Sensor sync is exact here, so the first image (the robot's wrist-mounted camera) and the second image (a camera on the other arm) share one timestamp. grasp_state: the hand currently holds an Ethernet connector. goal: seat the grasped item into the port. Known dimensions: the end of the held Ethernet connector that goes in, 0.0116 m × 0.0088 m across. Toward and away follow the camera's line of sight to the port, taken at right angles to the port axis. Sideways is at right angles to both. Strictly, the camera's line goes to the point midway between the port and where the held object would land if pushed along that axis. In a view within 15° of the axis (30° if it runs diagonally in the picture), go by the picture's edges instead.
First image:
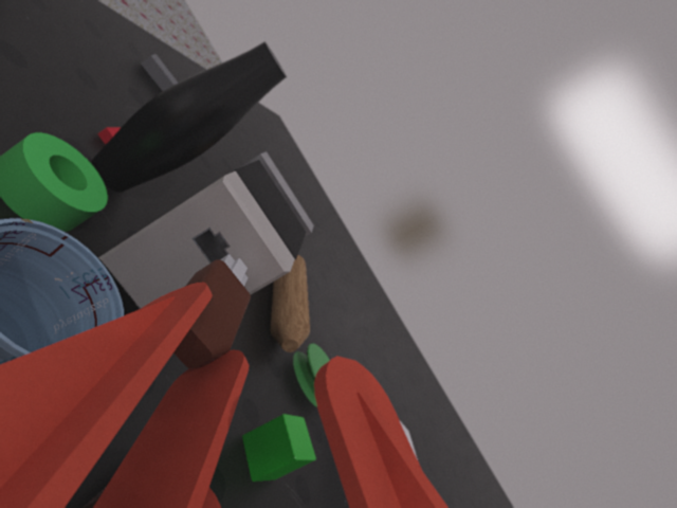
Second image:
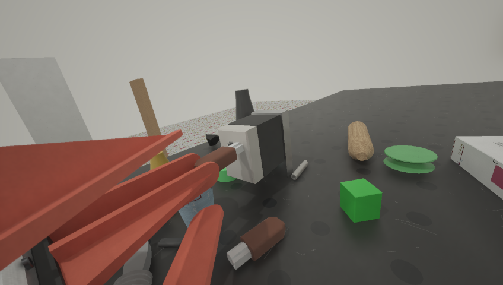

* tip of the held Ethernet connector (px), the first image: x=232, y=270
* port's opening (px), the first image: x=211, y=247
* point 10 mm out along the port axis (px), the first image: x=202, y=255
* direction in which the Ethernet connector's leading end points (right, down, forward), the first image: [-0.02, -0.35, 0.94]
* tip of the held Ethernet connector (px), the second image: x=239, y=147
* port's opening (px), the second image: x=232, y=147
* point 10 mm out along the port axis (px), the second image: x=225, y=150
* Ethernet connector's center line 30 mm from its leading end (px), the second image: x=218, y=159
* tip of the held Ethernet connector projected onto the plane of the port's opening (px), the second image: x=239, y=146
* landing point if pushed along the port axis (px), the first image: x=232, y=269

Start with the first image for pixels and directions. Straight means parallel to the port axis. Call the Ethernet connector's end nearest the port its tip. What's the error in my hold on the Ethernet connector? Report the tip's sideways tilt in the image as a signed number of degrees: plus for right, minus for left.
-2°

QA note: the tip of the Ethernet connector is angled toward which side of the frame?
Left

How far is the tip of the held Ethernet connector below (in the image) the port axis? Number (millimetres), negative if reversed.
+8.7

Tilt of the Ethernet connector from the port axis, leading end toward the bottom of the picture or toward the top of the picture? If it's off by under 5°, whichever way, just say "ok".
ok

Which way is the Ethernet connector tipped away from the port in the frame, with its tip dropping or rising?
rising

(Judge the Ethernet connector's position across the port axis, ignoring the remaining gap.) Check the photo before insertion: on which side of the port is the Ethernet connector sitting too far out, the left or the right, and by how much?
The right, 7.3 mm

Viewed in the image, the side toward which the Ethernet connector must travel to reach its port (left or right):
Left

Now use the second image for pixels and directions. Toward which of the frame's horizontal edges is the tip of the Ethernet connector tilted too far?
Toward the top edge

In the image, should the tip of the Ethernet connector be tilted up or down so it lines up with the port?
down
